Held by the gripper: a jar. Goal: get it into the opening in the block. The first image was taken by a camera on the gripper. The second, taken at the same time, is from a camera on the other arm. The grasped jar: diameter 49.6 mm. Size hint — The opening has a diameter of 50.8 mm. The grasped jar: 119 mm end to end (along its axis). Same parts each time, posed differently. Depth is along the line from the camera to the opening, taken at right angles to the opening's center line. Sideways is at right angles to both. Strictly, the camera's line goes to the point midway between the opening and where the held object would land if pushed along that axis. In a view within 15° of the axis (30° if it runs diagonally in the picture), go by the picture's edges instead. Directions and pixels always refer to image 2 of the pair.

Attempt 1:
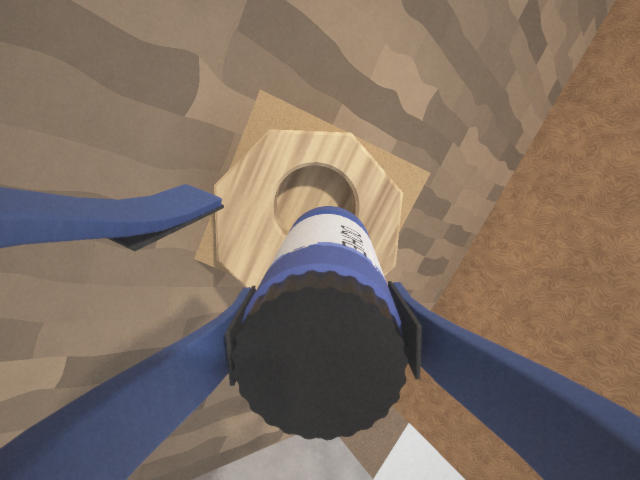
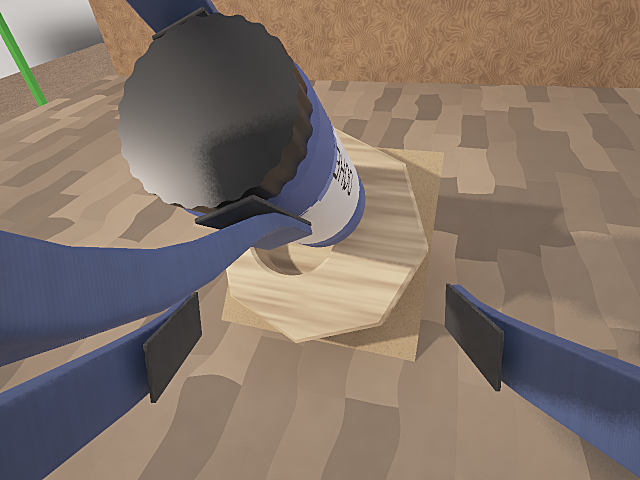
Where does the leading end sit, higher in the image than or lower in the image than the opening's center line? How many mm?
13 mm higher
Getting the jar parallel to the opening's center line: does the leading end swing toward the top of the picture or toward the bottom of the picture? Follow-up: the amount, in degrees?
3° down
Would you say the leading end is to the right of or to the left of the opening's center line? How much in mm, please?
19 mm right
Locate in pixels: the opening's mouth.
(291, 230)
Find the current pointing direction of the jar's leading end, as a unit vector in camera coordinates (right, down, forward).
[0.23, 0.08, 0.97]
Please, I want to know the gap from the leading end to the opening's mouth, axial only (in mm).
9

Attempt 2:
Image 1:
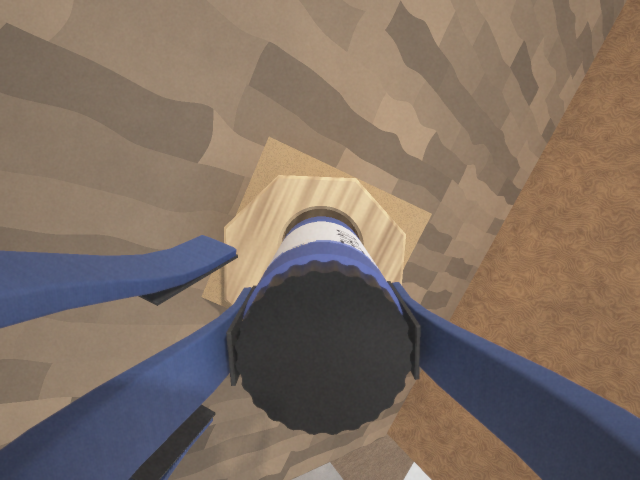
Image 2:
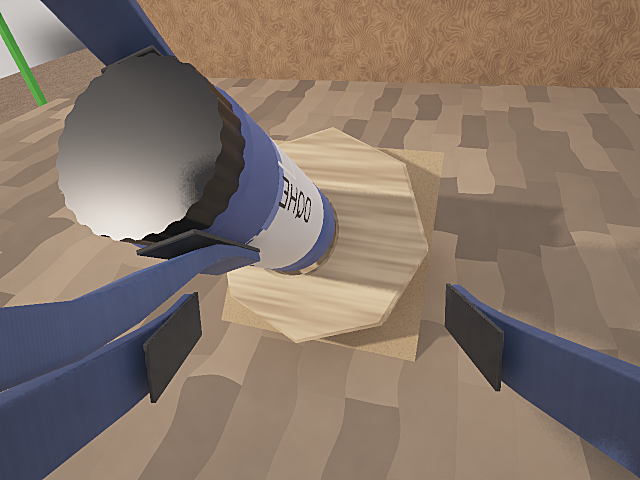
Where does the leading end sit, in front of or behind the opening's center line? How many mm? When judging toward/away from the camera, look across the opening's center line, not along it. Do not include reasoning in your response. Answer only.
2 mm in front
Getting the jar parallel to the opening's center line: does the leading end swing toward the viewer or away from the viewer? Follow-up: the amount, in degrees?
0°
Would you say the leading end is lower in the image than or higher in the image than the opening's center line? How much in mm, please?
2 mm higher
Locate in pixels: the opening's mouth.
(291, 230)
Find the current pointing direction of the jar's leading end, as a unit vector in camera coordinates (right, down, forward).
[0.24, 0.13, 0.96]
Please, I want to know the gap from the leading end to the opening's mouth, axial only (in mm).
10
